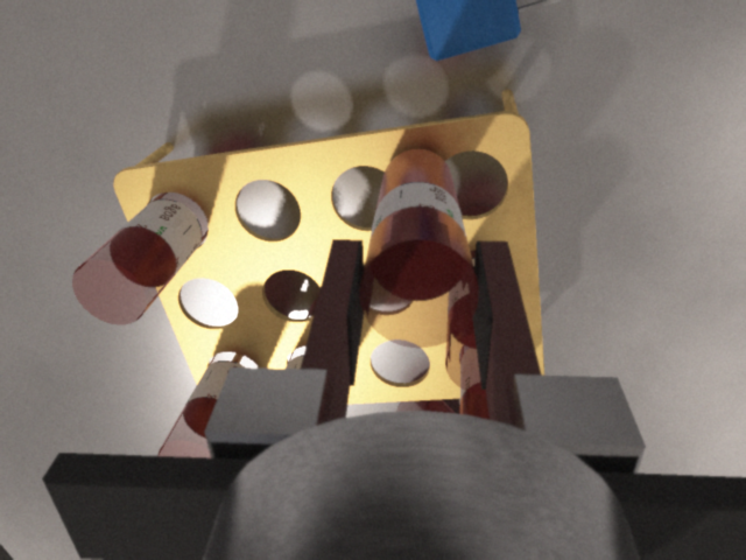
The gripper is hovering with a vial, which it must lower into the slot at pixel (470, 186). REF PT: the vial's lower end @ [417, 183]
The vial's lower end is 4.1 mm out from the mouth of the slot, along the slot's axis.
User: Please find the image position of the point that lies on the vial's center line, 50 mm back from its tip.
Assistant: [417, 221]
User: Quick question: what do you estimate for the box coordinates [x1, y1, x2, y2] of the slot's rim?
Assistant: [434, 150, 508, 219]
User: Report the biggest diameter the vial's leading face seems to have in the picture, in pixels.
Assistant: 63 px
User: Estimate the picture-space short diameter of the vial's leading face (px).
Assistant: 61 px
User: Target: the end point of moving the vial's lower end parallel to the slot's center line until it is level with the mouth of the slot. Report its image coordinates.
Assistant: [418, 179]
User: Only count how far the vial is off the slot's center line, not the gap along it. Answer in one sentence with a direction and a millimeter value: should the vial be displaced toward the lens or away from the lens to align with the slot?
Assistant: It should be displaced 1 mm away from the lens.
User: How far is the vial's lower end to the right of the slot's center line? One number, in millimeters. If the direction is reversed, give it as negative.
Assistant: -21
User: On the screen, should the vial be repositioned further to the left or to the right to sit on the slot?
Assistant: It should be repositioned further to the right.
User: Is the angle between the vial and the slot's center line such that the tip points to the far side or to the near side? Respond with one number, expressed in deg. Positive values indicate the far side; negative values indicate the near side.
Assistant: 8
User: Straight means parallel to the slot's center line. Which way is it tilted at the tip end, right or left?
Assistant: left
